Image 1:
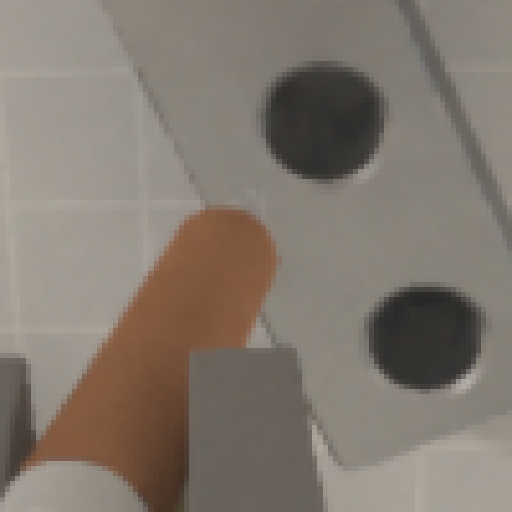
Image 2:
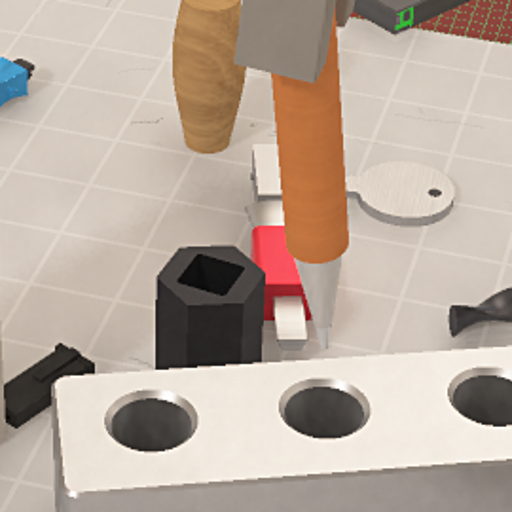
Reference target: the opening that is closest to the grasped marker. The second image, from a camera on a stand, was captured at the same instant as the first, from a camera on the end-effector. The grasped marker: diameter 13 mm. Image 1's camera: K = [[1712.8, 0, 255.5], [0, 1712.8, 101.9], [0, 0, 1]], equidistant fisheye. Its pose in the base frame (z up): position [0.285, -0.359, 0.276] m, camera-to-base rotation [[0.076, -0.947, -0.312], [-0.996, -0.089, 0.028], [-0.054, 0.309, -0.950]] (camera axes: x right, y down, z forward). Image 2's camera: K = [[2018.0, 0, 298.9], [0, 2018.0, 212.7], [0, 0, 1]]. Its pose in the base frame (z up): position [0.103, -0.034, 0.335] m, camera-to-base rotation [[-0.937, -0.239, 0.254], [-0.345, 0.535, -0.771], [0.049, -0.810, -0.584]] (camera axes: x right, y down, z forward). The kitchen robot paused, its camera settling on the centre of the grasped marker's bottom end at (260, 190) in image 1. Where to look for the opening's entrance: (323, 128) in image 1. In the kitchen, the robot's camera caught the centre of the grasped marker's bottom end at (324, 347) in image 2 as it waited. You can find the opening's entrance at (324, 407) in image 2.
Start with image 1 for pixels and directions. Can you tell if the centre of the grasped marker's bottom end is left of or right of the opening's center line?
left
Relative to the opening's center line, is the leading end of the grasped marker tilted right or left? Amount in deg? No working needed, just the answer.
right, 6°
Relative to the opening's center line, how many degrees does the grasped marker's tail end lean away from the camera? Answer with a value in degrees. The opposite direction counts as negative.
-4
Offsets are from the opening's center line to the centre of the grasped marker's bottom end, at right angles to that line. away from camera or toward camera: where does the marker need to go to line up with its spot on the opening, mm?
toward camera, 2 mm
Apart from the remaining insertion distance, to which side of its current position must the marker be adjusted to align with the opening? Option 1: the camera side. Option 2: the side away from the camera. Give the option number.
1
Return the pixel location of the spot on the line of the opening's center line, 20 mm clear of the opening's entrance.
(320, 175)
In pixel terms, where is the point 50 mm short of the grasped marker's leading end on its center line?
(192, 316)
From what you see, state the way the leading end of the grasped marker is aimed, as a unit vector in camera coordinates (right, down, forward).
[0.15, -0.22, 0.96]
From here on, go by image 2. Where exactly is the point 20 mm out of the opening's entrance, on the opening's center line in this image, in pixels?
(329, 339)
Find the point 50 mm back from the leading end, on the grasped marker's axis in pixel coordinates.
(311, 165)
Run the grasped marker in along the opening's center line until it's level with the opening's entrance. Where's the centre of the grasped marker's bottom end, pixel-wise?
(318, 431)
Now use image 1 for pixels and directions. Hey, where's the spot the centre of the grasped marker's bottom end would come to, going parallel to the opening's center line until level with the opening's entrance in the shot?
(268, 132)
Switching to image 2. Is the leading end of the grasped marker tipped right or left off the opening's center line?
right
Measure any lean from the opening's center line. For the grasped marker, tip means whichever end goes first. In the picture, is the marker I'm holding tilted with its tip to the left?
No
